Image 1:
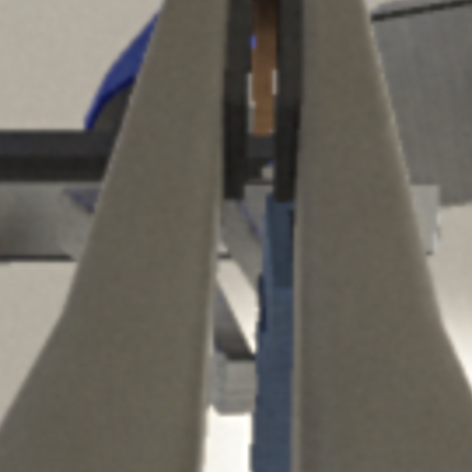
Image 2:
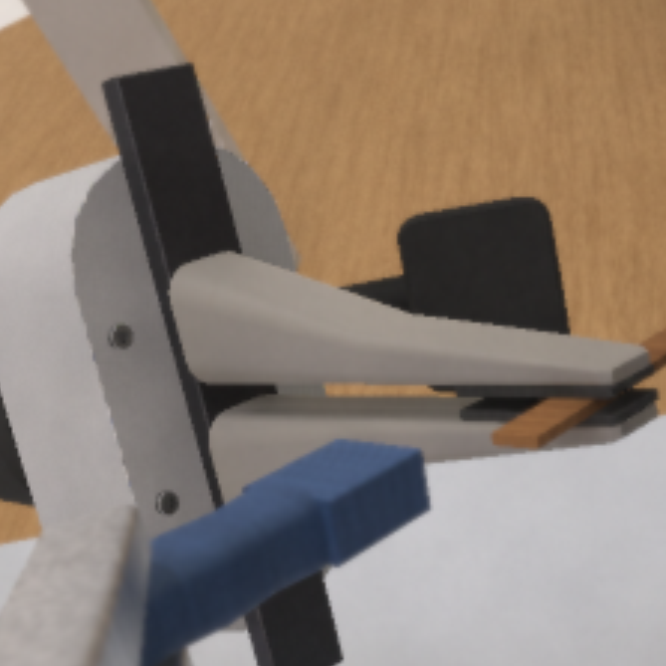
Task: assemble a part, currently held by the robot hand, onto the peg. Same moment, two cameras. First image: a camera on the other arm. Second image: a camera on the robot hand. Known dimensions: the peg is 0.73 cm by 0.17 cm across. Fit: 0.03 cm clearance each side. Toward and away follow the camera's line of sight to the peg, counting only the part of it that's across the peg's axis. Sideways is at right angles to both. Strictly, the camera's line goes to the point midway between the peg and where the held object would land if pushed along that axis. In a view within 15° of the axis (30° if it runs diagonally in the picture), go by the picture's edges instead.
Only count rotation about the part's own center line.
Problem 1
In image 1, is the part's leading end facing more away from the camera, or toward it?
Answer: toward
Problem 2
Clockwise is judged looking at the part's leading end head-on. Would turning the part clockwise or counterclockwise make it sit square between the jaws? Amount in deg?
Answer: 2 degrees counterclockwise
